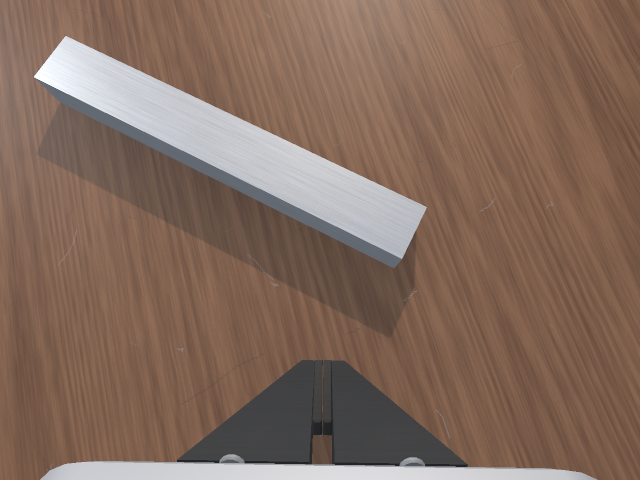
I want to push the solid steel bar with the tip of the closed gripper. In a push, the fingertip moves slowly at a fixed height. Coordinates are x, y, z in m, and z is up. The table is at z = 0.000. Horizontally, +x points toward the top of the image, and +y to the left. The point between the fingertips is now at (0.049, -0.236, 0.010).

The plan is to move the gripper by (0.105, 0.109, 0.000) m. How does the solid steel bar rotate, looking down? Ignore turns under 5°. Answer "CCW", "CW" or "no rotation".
no rotation
